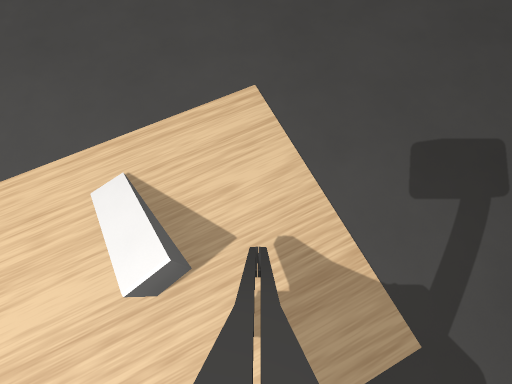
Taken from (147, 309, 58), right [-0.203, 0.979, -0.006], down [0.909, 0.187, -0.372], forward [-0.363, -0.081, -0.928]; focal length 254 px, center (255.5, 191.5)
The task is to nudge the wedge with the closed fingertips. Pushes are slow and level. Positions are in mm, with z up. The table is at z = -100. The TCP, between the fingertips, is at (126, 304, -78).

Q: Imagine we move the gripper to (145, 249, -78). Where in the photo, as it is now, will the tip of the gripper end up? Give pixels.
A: (146, 264)

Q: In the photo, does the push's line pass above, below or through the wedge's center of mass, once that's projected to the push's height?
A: Below it

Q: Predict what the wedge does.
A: It slides, and turns clockwise by about 20° (seen from above).

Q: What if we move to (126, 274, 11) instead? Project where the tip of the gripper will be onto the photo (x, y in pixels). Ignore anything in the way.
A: (118, 154)

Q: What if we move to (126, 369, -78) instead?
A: (383, 276)
